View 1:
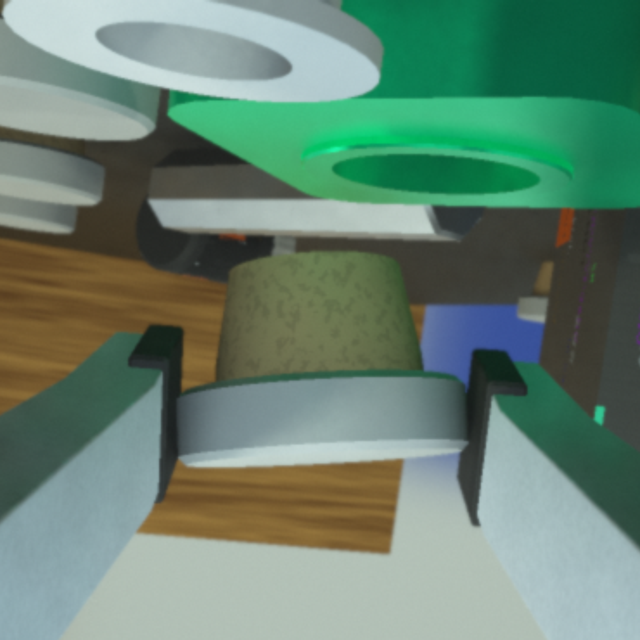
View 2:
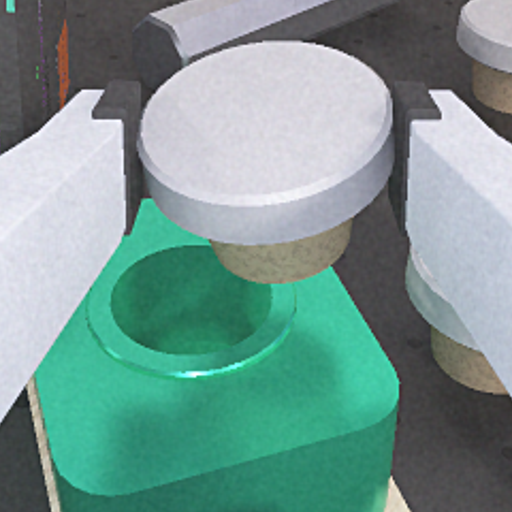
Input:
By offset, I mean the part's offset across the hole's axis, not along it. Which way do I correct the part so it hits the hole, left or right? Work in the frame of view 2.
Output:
left
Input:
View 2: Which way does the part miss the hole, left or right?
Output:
right
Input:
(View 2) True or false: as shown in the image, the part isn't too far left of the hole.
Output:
True
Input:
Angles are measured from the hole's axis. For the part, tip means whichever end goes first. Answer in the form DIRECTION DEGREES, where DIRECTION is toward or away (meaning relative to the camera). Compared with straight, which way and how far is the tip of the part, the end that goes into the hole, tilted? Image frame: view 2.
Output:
away 6
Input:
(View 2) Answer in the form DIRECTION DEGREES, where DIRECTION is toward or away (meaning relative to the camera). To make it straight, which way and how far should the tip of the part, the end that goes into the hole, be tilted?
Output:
toward 6
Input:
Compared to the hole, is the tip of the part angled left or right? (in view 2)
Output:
Right.
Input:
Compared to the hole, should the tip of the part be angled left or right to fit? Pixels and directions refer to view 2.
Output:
Left.
